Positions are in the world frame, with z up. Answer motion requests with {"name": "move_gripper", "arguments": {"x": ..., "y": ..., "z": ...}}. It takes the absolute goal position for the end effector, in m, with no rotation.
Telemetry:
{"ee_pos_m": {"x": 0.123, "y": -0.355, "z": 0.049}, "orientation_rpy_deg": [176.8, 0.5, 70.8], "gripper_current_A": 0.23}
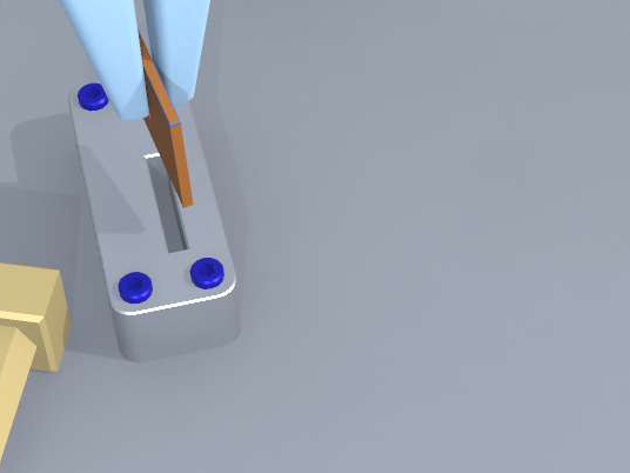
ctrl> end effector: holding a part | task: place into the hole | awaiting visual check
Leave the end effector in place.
{"name": "move_gripper", "arguments": {"x": 0.123, "y": -0.355, "z": 0.049}}
